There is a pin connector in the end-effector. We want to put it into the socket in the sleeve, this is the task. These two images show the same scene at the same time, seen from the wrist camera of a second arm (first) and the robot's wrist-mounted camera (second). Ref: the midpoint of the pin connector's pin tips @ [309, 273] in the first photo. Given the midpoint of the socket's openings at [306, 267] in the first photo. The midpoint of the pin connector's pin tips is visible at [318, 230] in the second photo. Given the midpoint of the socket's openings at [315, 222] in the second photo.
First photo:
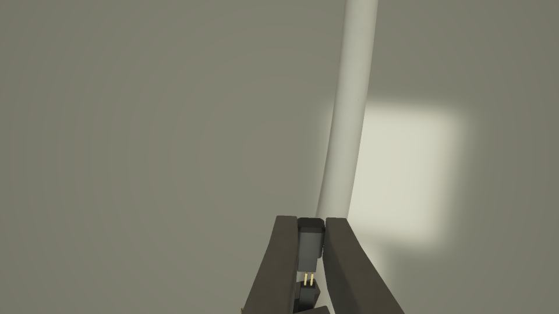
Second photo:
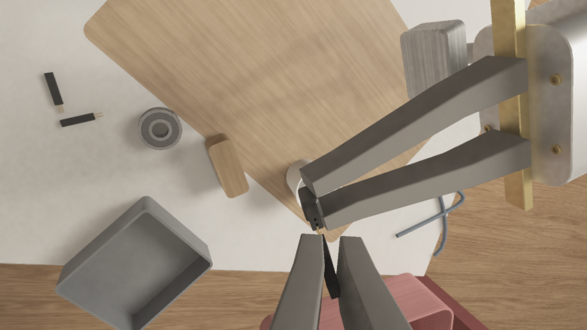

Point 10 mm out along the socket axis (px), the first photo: [304, 283]
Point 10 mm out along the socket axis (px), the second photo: [320, 236]
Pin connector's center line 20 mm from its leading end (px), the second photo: [326, 262]
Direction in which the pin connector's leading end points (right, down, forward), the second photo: [-0.09, -0.40, 0.91]
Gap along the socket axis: 3.5 mm
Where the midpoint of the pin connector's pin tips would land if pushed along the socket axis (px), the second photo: [316, 225]
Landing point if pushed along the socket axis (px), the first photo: [310, 267]
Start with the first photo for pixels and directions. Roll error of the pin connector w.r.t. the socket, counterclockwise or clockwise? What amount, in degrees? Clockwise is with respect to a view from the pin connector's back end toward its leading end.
Can't tell exactly from this view: somewhere between 17.0° clockwise and 12.0° counterclockwise. I'd look again from closer, or from another side.
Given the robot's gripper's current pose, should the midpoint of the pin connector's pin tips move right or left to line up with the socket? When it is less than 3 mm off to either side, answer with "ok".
ok
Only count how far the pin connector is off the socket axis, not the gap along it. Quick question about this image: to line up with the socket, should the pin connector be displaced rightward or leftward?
It should be displaced leftward.
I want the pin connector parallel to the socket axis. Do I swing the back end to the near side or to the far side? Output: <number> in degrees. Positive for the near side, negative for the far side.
1.2
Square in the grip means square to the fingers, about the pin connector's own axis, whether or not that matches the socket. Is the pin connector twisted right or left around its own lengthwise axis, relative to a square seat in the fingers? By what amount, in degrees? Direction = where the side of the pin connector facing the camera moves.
Unclear from this view: probably between 37.0° left and 8.0° left. A closer look or another angle would help.
